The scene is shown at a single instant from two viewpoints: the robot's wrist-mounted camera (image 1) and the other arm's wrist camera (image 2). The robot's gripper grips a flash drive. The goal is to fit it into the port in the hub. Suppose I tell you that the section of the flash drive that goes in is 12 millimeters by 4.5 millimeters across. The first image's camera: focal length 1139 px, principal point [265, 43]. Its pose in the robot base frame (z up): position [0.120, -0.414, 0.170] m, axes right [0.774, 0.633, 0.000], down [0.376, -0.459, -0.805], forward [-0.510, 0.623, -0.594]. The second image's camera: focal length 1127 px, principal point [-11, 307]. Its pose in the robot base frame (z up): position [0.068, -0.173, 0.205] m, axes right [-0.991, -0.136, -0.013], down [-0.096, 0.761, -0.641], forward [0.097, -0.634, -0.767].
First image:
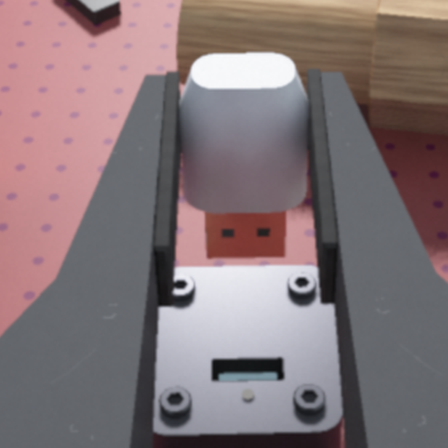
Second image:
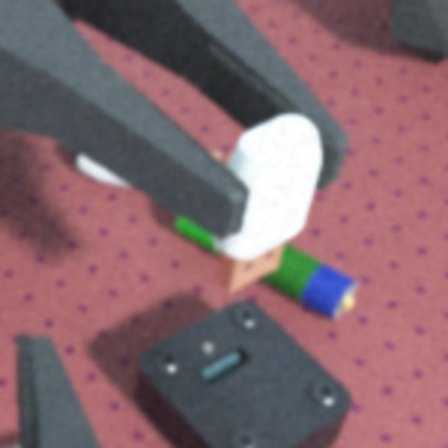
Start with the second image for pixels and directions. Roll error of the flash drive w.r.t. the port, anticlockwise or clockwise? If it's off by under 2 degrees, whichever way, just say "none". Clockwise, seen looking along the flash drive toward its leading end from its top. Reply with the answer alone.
none
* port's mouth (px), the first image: [247, 369]
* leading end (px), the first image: [245, 248]
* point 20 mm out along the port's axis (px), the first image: [246, 288]
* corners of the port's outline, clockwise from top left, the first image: [211, 358], [283, 357], [284, 380], [210, 381]
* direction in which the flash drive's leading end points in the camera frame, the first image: [0.00, 0.80, 0.59]
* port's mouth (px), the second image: [223, 364]
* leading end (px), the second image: [245, 273]
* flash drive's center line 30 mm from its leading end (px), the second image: [274, 157]
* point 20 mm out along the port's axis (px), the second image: [238, 303]
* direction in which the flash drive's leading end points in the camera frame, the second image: [0.01, 0.64, 0.77]
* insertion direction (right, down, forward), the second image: [0.01, 0.64, 0.77]
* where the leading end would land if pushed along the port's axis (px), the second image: [223, 364]
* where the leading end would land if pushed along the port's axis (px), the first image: [247, 369]
